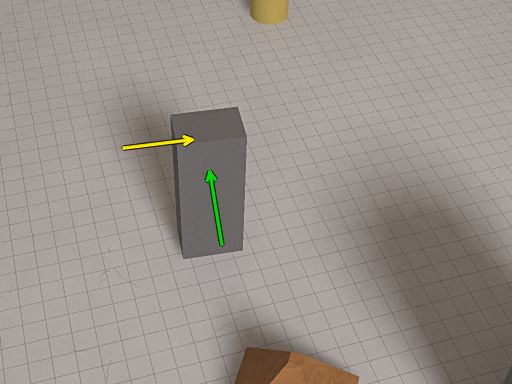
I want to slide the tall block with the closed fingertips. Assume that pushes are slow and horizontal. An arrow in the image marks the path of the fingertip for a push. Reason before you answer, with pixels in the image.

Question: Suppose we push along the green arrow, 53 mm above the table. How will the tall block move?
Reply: Center of mass: (209, 187)
Path: (221, 244) to (209, 172)
The push is 53 mm up, and the edge of the base is 10 mm past the center of mass.
Tipping takes table friction over about 0.2, and most tables have more.
Answer: It starts to tip over.
